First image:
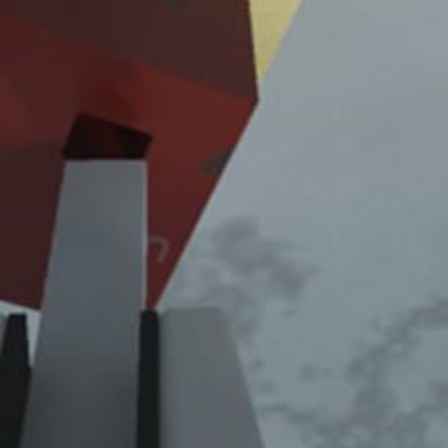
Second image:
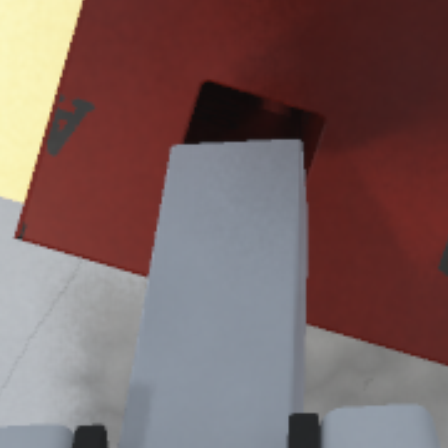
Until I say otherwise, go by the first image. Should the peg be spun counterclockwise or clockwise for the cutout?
Clockwise
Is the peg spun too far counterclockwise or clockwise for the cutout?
Counterclockwise
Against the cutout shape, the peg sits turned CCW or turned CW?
CCW
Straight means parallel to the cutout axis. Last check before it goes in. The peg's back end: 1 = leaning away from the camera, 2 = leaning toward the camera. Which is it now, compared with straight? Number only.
2
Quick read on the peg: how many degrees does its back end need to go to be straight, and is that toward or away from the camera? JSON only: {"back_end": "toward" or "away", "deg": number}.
{"back_end": "away", "deg": 10}
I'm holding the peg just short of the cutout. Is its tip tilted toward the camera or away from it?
Away from the camera.
